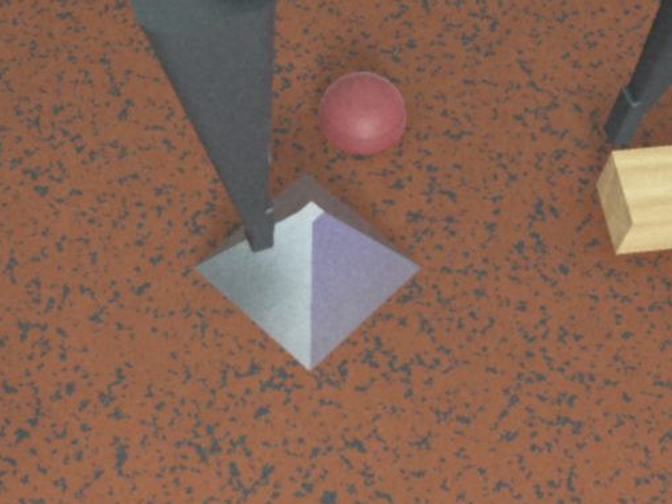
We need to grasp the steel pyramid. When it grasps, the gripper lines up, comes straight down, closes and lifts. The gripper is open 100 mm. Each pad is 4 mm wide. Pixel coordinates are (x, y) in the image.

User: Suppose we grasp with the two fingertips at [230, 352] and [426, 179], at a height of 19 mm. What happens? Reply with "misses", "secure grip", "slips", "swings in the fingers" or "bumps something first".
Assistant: slips
